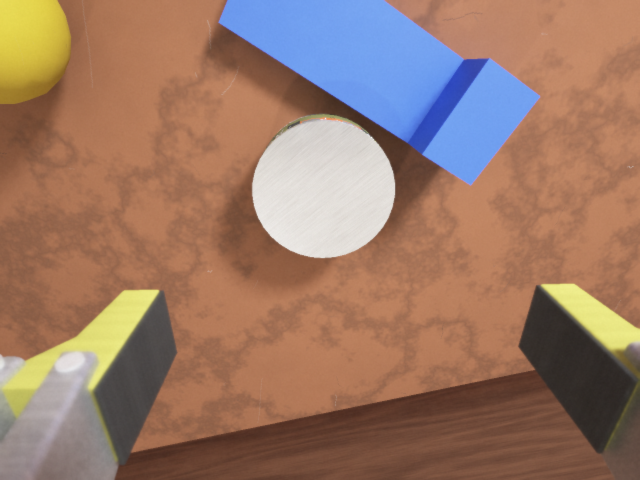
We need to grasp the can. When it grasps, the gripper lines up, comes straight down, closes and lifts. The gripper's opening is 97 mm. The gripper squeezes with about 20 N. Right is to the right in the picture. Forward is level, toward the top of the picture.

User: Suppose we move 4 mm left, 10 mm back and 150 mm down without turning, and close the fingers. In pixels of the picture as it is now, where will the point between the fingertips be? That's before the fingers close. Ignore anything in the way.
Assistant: (321, 188)

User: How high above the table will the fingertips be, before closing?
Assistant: 14 mm

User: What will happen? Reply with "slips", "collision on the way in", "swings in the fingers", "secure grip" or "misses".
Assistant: secure grip
